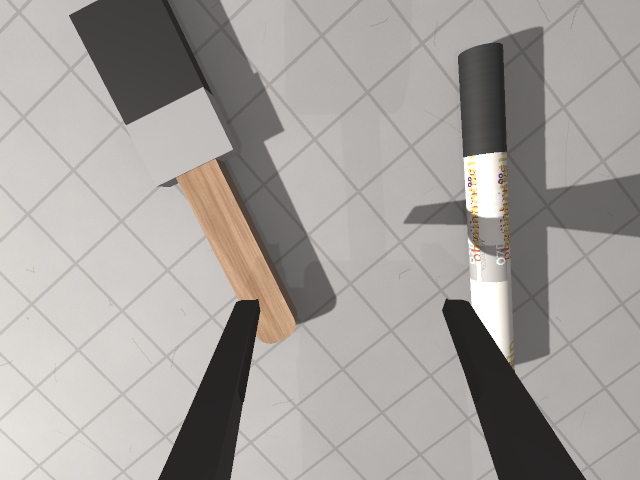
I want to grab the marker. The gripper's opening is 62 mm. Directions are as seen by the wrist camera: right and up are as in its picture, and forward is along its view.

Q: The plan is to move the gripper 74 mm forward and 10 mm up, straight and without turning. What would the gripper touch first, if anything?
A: The paintbrush

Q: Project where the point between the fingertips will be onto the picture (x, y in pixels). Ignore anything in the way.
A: [339, 260]

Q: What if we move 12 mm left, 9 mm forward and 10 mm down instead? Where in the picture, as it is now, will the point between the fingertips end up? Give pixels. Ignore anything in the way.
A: [317, 328]
